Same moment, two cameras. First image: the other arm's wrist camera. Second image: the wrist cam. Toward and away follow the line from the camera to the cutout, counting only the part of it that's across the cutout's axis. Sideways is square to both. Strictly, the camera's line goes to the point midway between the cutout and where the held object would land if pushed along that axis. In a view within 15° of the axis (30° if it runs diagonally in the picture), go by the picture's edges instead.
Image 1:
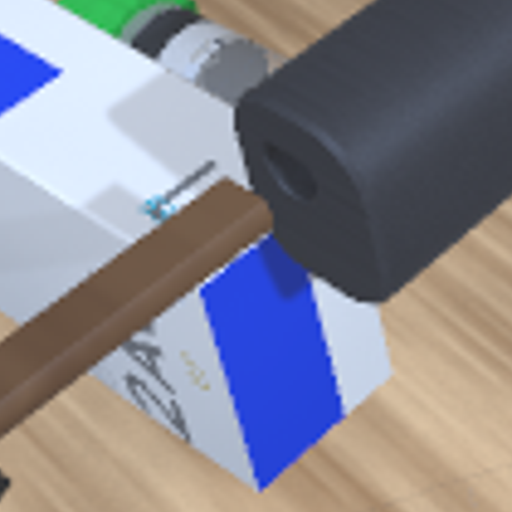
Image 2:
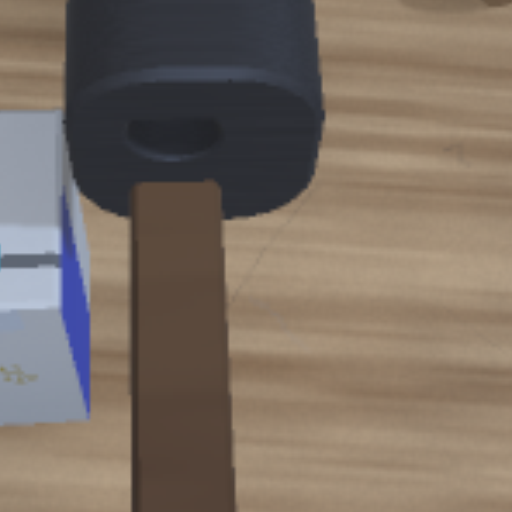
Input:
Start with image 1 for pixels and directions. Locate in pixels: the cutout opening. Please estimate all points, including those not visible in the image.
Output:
[289, 170]

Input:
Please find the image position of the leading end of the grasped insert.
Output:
[248, 202]

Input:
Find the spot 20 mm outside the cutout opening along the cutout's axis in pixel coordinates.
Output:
[146, 279]

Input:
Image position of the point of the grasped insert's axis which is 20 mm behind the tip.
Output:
[100, 314]

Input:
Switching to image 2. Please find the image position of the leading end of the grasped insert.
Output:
[175, 194]

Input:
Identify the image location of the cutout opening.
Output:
[173, 136]

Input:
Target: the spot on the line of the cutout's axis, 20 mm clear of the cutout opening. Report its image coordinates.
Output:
[178, 344]

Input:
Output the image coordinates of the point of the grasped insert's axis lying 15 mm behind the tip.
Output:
[179, 355]

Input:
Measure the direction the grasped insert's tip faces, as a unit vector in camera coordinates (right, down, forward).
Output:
[-0.07, -0.87, 0.49]

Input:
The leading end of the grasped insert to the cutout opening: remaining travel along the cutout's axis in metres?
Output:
0.0060 m

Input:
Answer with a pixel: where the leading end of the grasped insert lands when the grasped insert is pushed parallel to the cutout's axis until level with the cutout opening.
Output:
[174, 136]

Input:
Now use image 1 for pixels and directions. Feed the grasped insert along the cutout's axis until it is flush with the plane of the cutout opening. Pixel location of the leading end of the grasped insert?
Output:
[289, 171]
